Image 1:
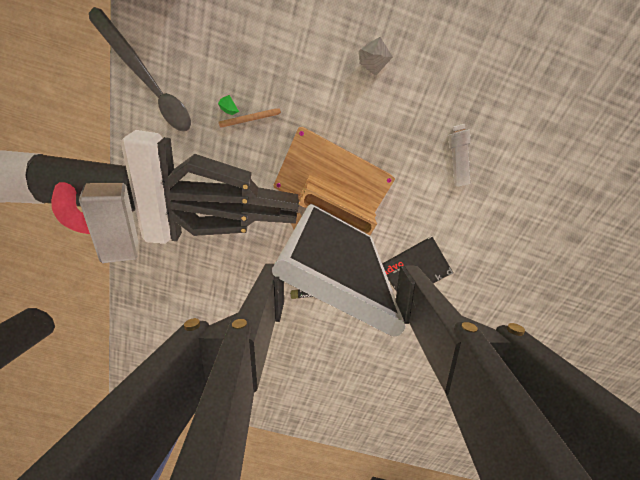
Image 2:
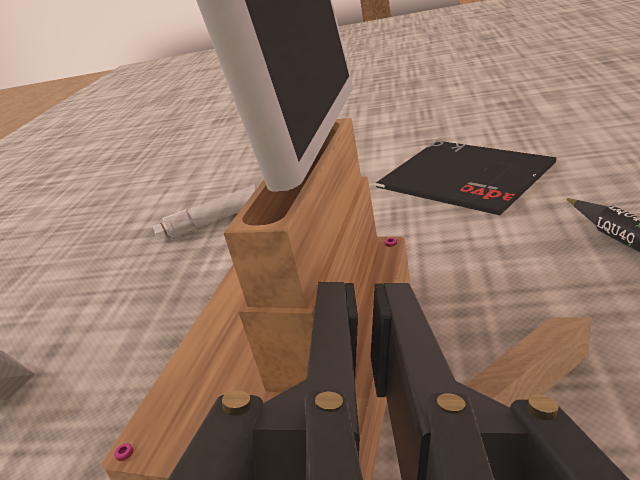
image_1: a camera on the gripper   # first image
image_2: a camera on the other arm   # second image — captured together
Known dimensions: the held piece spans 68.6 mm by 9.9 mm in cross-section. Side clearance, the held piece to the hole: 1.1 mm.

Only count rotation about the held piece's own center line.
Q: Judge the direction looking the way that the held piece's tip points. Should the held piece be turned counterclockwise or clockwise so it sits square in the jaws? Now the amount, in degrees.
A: counterclockwise, 27°
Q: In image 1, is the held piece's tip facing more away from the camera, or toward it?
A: away
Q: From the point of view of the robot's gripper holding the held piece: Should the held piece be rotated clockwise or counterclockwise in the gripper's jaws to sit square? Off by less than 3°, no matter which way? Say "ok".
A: counterclockwise
